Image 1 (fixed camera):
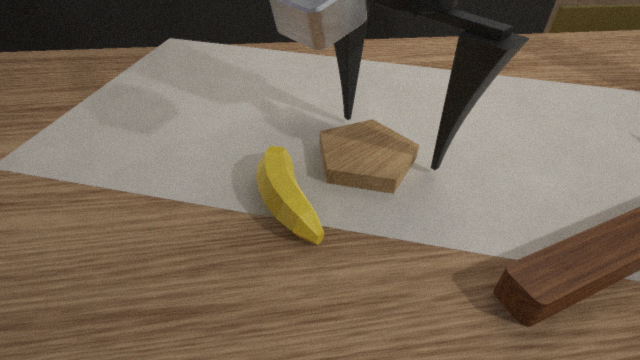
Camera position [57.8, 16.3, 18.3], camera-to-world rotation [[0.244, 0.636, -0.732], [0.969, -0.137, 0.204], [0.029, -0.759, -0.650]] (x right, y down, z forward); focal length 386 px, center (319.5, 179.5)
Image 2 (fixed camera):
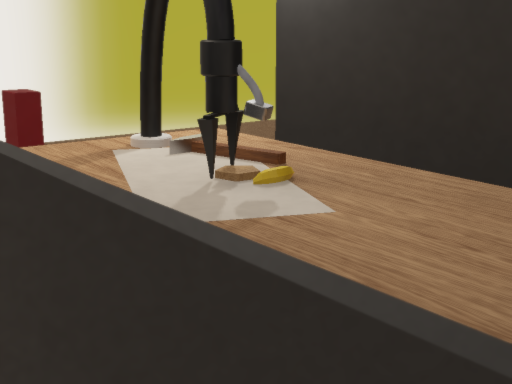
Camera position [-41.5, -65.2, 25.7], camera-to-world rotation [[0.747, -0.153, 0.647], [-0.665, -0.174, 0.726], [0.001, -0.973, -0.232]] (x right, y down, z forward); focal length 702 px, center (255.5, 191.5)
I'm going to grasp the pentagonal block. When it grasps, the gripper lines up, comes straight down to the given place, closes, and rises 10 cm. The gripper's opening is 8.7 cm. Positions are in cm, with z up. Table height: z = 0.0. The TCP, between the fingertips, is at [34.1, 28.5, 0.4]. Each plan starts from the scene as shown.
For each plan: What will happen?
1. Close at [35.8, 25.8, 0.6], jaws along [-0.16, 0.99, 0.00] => It's held firmly, and lifts cleanly.
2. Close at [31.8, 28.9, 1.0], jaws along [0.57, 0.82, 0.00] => The fingers miss it, and close on air.
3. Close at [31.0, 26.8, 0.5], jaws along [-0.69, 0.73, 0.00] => A finger hits the pentagonal block on the way in.
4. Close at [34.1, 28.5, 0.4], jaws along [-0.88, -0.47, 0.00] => It's held firmly, and lifts cleanly.
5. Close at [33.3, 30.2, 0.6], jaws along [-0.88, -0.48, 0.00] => The fingers miss it, and close on air.
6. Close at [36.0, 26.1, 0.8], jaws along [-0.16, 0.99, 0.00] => It's held firmly, and lifts cleanly.
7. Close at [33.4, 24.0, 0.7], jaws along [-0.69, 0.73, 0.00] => It slips out as the fingers close.
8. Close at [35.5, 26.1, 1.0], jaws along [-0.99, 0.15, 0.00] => It's held firmly, and lifts cleanly.
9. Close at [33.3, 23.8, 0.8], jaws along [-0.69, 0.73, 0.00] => A finger hits the banana on the way in.
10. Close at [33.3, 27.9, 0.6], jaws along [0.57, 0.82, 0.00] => It slips out as the fingers close.
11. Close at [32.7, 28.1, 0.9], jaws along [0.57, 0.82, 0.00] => It slips out as the fingers close.
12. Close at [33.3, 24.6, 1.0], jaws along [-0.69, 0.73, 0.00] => It slips out as the fingers close.
